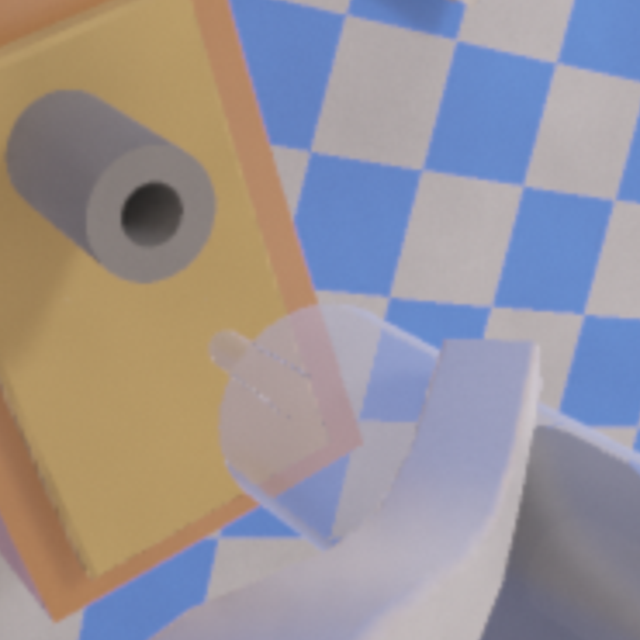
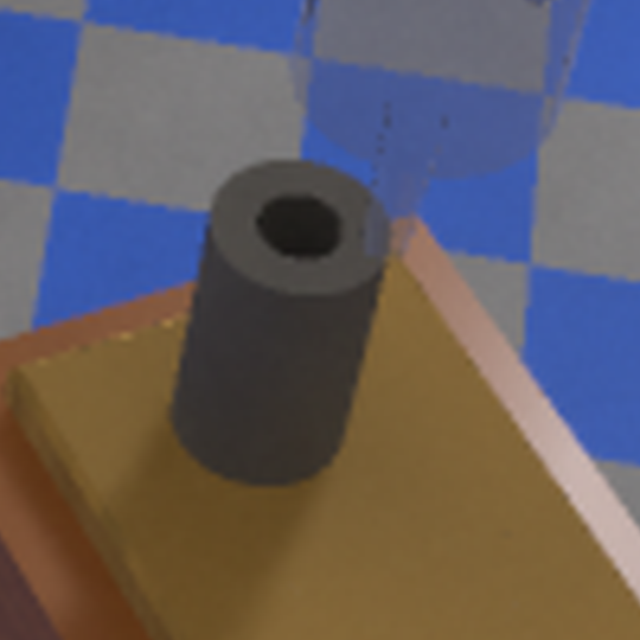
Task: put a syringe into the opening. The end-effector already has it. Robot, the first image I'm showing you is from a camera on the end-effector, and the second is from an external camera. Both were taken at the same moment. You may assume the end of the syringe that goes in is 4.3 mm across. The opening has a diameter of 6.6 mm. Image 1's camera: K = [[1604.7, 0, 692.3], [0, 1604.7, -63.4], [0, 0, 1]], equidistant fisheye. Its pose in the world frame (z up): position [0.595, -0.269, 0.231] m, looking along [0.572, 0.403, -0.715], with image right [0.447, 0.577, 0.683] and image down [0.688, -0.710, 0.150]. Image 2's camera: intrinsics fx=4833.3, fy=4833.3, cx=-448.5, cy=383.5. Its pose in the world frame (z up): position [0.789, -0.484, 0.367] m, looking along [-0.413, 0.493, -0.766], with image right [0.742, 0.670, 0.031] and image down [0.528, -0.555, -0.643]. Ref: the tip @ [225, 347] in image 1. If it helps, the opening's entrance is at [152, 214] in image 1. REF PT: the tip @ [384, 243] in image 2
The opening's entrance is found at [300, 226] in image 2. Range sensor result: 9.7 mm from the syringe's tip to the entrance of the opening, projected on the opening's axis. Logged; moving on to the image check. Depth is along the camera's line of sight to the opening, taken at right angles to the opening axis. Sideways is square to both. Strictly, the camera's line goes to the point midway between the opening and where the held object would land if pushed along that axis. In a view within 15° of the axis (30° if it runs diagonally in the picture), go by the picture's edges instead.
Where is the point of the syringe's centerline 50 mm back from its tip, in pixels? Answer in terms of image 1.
[570, 567]

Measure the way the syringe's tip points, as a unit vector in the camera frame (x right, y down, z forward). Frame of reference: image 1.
[-0.70, -0.12, 0.71]

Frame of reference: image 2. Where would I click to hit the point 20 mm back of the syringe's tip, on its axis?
[433, 45]

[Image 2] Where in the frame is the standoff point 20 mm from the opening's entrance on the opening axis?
[341, 42]

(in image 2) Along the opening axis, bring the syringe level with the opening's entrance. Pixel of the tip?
[362, 330]

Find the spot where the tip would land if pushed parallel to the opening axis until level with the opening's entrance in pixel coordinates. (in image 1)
[179, 312]

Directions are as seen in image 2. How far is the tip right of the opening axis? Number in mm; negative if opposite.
6.2

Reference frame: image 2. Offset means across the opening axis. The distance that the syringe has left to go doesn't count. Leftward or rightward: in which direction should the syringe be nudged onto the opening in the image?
Leftward

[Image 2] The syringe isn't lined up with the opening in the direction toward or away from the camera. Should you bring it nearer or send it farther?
Farther

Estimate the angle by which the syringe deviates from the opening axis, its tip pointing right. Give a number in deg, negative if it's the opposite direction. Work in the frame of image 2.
-0.3
